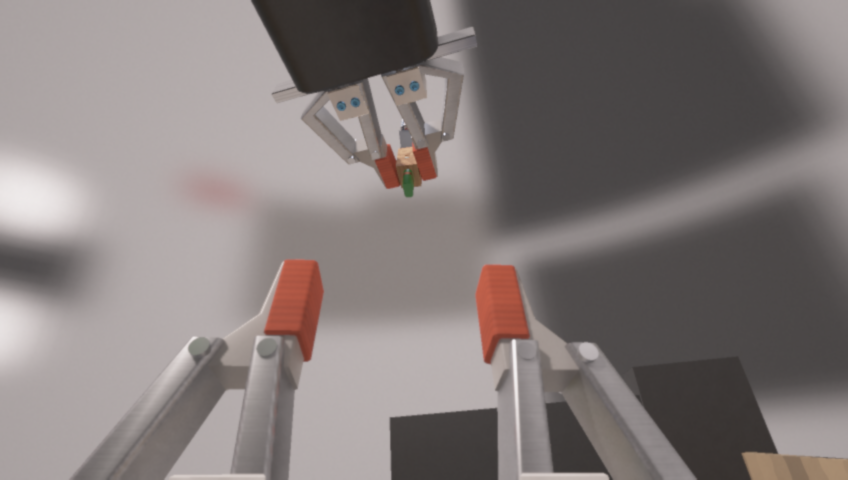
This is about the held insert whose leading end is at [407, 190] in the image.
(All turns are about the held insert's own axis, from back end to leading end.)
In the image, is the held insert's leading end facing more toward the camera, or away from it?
Toward
